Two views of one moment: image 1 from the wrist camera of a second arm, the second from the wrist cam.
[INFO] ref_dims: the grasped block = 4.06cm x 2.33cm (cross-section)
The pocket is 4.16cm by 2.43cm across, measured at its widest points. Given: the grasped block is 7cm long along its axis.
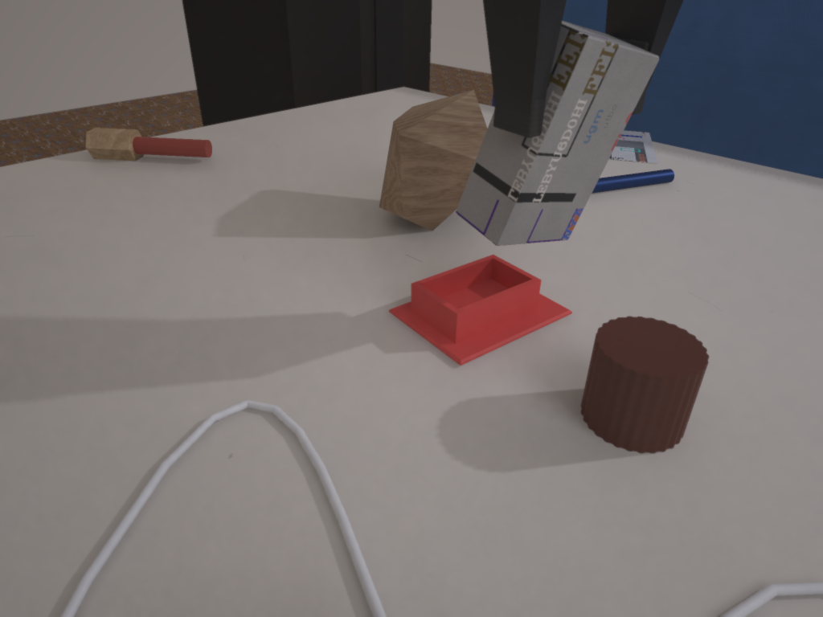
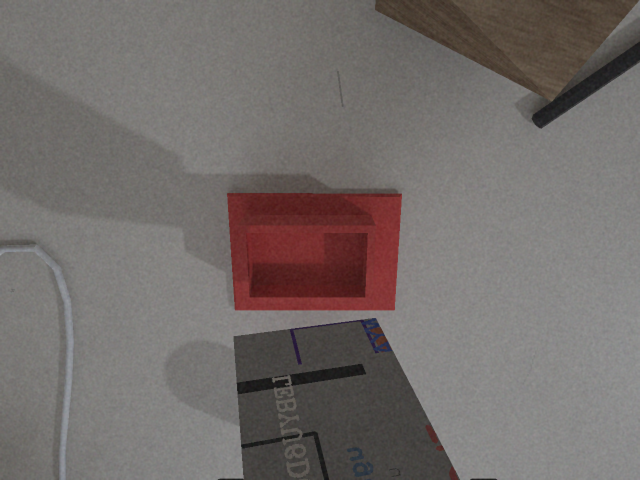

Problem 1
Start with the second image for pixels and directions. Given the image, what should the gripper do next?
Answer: Swing the grasped block's rear end 13° to the left and 10° toward the viewer, pivoting on its tip. Move the grasped block 1.4 mm to the left and 16.3 mm toward the viewer. Then push it straight in.
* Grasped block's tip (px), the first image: (512, 227)
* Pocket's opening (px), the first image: (476, 281)
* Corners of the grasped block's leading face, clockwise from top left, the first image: (456, 213), (526, 211), (565, 240), (496, 246)
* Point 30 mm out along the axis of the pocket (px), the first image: (482, 215)
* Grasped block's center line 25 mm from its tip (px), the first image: (540, 166)
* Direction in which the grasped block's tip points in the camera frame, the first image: [-0.30, 0.80, 0.52]
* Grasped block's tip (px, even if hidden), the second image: (306, 356)
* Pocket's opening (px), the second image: (307, 266)
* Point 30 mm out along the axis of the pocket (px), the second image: (304, 305)
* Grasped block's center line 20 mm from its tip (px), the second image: (321, 411)
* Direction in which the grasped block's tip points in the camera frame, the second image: [-0.22, -0.48, 0.85]
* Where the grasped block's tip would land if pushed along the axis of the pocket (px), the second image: (308, 308)
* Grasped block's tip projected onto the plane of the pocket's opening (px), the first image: (505, 297)
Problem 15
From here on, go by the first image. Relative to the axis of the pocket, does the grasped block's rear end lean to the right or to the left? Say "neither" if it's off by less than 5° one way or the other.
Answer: Right
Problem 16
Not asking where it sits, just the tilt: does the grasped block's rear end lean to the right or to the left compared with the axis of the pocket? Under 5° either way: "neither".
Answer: Right
